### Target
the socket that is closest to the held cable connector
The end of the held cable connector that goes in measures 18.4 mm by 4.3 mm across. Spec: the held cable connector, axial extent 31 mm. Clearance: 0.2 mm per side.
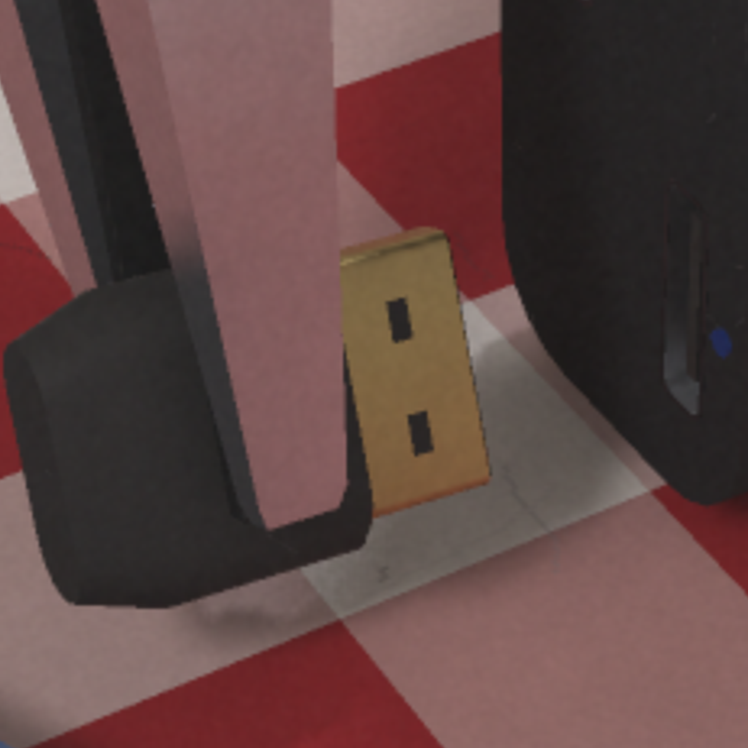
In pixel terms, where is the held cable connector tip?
(459, 354)
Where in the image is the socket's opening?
(684, 302)
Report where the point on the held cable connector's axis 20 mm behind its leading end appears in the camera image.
(194, 430)
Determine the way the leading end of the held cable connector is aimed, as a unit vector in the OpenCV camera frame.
[0.89, -0.25, 0.39]
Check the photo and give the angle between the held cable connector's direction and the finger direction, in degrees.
90
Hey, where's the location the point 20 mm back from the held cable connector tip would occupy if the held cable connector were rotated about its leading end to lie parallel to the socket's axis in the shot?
(201, 452)
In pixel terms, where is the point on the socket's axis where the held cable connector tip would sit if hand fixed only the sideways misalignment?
(483, 379)
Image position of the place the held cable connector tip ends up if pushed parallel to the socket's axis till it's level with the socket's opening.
(658, 278)
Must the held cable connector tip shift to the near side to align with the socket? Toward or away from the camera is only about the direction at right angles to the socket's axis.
yes
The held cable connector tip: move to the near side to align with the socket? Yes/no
yes
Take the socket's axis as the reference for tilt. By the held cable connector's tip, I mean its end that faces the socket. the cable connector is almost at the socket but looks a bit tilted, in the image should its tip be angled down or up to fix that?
its tip should be angled up.
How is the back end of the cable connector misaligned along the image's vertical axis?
Tilted up
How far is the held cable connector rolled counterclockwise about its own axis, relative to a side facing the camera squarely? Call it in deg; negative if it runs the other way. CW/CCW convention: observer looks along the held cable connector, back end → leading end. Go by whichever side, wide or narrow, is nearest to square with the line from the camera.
-15
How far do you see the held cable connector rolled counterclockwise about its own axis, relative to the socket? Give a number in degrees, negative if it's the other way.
+27
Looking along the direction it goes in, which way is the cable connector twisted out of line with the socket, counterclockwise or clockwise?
It's twisted 27° counterclockwise out of line.
